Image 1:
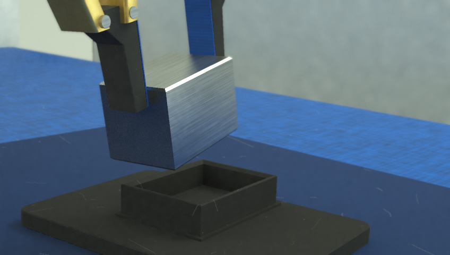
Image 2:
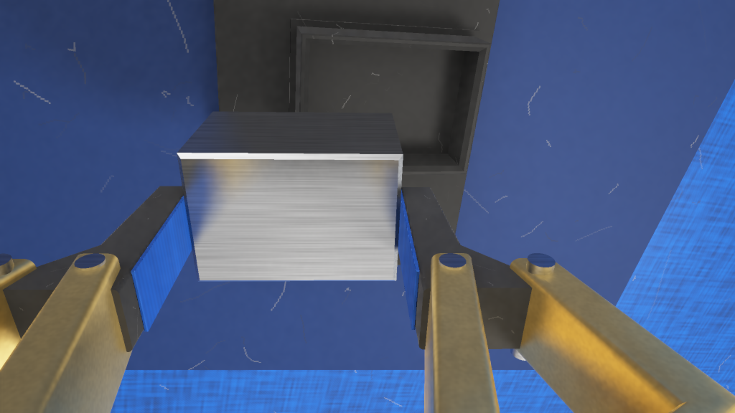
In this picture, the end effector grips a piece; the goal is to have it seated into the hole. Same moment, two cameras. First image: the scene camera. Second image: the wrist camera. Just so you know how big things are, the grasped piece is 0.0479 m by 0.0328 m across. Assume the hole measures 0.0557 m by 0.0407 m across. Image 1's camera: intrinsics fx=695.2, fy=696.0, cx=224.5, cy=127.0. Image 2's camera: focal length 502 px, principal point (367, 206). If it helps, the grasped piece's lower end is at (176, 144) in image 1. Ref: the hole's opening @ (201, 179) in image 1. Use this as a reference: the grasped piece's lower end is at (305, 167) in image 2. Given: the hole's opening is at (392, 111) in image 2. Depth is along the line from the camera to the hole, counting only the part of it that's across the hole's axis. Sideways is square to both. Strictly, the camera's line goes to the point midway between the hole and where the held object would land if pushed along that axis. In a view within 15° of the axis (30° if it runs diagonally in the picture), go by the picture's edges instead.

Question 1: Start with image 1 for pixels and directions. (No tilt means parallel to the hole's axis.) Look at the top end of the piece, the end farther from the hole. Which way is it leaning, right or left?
Left
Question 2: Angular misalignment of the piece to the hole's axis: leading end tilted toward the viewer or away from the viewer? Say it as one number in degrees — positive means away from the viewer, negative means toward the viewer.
8
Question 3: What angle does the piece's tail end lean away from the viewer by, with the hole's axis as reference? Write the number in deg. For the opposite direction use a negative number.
-8
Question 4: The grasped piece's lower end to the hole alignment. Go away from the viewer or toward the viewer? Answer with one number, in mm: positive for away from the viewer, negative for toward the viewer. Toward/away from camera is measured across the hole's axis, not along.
31
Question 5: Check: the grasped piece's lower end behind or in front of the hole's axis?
In front
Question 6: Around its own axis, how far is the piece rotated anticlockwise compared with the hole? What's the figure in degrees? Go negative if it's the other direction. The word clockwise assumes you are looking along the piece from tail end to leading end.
4
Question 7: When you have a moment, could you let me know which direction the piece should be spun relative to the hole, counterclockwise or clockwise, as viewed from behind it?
Clockwise
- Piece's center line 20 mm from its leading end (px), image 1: (171, 99)
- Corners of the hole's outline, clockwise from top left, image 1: (130, 183), (203, 160), (269, 175), (199, 202)
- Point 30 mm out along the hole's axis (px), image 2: (420, 143)
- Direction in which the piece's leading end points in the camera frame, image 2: [-0.03, -0.45, 0.89]
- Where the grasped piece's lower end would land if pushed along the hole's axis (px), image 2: (297, 138)
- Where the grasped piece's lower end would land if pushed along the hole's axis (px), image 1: (175, 199)
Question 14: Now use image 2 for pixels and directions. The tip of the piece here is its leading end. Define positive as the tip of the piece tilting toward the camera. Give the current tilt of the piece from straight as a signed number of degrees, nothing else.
-6
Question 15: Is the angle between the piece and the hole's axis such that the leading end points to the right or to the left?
Right
